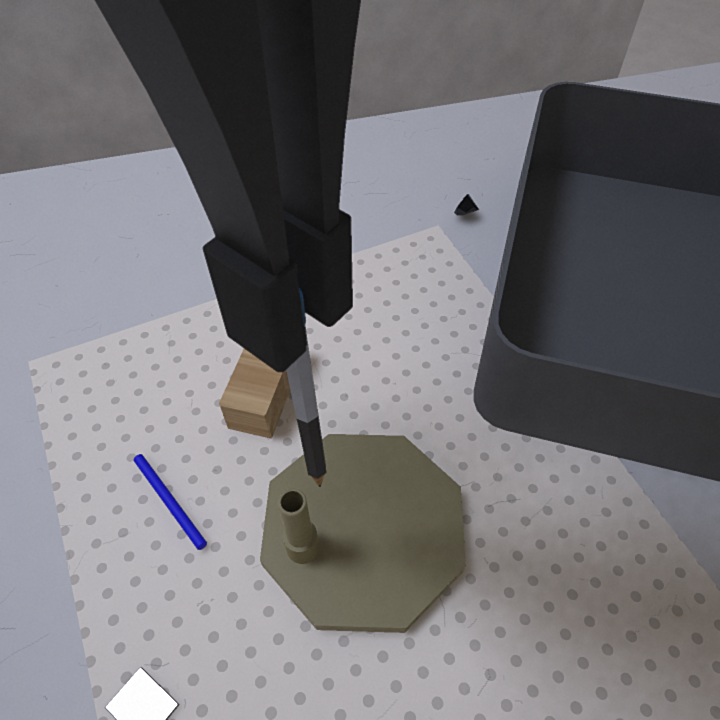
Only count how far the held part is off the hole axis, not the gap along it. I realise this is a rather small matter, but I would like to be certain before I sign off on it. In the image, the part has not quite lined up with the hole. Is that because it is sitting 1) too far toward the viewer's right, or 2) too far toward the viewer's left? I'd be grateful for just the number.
1
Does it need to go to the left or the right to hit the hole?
left
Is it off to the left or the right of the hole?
right
